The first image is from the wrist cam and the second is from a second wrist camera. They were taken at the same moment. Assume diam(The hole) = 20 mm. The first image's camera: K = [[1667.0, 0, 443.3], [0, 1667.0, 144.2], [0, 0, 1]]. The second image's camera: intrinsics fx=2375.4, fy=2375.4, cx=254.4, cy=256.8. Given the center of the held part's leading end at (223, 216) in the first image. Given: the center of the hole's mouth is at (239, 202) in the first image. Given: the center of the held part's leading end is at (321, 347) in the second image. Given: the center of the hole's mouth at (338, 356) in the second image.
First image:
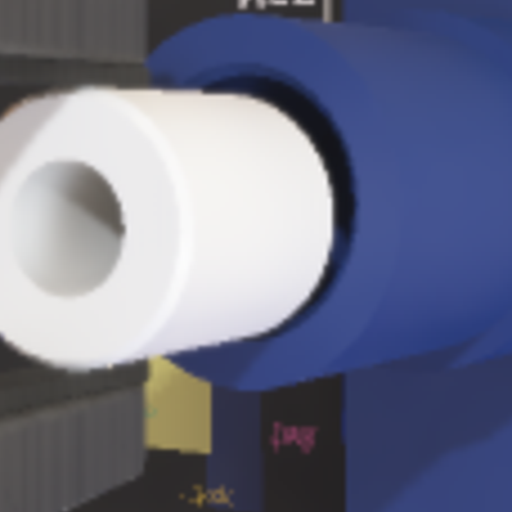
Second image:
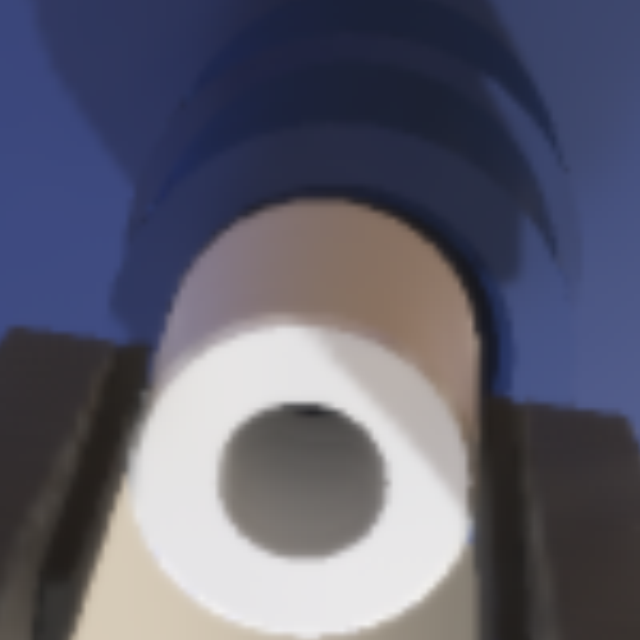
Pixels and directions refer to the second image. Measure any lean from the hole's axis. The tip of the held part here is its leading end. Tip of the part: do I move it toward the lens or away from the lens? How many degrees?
Away from the lens, 5.7°

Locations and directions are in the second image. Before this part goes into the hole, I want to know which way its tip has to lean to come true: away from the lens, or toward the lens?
Away from the lens

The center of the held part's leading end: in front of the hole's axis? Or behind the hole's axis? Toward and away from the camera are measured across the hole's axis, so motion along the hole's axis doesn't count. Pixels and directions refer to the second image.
In front

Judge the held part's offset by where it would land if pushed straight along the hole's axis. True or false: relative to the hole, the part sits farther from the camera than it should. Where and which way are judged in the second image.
False
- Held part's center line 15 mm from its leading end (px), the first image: (112, 224)
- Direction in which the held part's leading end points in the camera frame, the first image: [0.39, 0.00, 0.92]
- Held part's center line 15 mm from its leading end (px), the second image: (307, 443)
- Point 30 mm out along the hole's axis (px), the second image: (314, 515)
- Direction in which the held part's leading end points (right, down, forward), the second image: [0.08, -0.32, 0.94]
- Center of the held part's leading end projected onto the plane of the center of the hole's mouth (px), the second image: (322, 342)
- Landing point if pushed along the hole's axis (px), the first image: (232, 215)
